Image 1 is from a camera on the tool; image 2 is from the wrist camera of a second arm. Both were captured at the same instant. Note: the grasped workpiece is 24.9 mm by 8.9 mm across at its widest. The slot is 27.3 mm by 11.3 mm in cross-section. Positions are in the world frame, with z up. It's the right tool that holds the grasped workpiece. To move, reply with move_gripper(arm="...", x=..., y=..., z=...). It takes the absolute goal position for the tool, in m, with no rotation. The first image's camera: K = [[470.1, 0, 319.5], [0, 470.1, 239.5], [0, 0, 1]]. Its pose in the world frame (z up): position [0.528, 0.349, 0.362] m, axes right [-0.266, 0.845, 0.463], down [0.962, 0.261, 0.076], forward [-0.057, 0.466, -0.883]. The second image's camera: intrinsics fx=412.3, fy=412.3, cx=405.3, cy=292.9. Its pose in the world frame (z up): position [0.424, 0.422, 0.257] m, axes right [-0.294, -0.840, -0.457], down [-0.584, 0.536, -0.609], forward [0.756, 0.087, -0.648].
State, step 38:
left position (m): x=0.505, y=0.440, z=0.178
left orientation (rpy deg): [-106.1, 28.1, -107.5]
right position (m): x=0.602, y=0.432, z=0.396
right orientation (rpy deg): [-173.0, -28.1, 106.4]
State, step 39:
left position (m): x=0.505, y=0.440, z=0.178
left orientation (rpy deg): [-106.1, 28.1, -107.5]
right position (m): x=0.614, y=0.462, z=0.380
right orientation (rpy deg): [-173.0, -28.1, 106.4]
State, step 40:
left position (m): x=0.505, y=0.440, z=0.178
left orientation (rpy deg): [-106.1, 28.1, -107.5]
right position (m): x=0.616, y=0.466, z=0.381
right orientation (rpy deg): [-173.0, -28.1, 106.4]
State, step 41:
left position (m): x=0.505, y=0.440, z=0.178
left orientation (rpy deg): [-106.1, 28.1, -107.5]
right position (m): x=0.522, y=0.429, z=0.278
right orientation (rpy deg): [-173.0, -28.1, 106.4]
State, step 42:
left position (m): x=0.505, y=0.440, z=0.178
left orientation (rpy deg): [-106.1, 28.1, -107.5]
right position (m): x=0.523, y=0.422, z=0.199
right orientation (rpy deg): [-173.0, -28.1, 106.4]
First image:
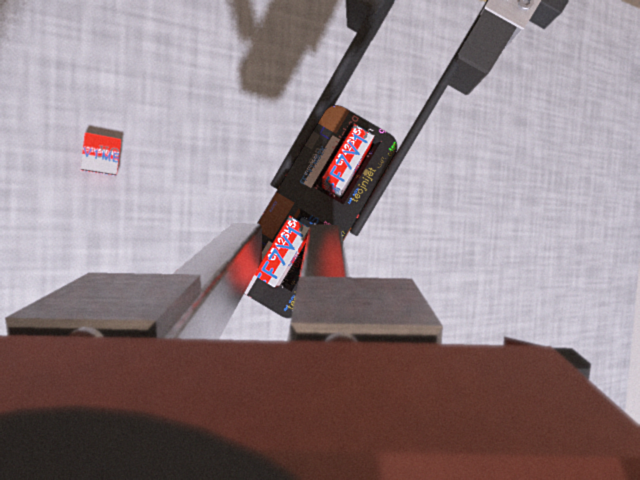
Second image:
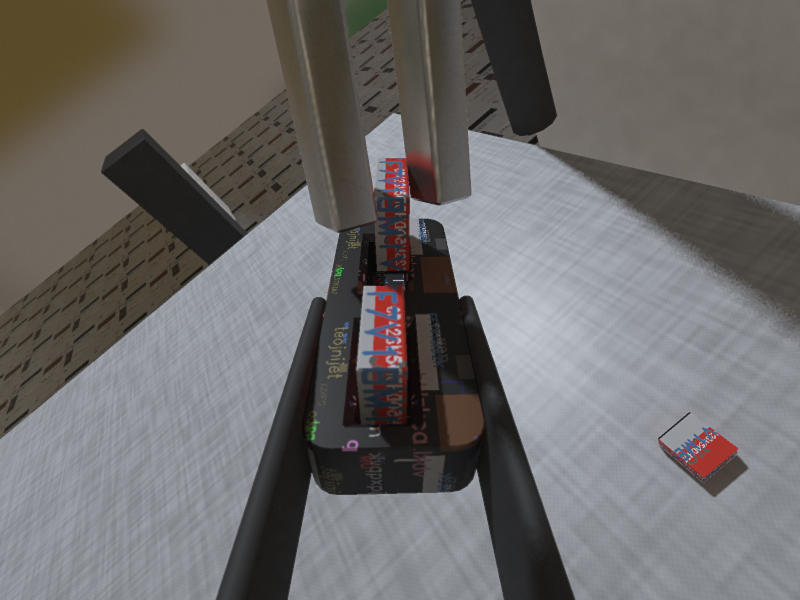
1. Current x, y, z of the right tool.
x=0.523, y=0.422, z=0.199
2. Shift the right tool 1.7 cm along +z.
move_gripper(arm="right", x=0.523, y=0.422, z=0.216)
